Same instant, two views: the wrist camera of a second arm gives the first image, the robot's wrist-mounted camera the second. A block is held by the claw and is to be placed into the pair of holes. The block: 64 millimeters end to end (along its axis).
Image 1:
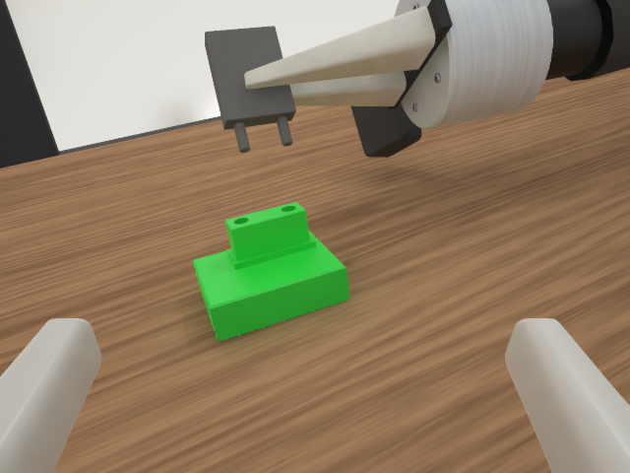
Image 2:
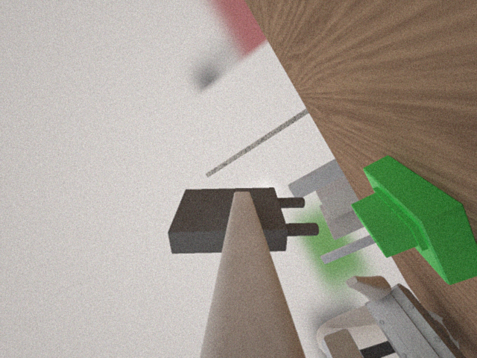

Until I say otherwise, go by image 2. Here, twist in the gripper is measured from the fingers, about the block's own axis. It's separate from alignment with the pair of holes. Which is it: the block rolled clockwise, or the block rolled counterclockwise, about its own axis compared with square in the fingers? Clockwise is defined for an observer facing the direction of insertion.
counterclockwise
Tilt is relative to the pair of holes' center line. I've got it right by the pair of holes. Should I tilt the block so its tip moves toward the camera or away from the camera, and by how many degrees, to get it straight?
Tip toward the camera, 27°
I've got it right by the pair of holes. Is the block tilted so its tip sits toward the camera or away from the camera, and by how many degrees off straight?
Tip away from the camera, 27°
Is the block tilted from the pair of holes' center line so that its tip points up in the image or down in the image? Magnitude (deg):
down, 22 degrees
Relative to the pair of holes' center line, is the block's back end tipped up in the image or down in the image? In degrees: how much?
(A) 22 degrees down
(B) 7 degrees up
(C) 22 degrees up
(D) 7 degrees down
C
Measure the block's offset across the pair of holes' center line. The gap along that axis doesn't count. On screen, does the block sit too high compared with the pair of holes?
Yes
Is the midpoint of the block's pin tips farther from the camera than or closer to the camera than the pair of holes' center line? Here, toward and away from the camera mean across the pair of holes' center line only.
closer
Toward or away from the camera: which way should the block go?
Away from the camera
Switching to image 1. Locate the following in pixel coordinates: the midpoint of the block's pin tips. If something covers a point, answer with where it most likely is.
(266, 147)
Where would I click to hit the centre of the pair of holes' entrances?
(265, 214)
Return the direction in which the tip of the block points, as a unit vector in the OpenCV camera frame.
[0.24, 0.96, -0.15]
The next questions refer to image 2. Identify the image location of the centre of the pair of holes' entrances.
(366, 228)
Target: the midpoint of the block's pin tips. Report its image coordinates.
(310, 214)
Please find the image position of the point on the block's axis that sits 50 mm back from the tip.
(207, 216)
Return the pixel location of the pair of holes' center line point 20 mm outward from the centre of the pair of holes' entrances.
(333, 243)
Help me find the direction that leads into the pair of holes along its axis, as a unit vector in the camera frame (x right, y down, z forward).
[0.82, -0.50, -0.29]
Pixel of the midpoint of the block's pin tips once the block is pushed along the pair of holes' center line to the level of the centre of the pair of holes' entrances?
(349, 194)
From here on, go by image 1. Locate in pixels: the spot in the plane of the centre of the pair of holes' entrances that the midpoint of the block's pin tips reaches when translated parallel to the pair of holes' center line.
(272, 185)
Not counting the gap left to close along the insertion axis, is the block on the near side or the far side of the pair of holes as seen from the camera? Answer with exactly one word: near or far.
far
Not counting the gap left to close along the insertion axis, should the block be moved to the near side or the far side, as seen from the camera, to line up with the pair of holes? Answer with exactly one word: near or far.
near
